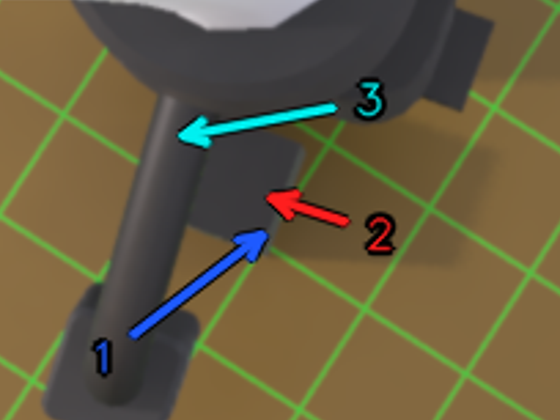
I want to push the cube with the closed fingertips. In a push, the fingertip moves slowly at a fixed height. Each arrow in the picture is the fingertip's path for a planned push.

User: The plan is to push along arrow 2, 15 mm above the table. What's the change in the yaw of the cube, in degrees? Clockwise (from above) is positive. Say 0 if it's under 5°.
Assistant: 0
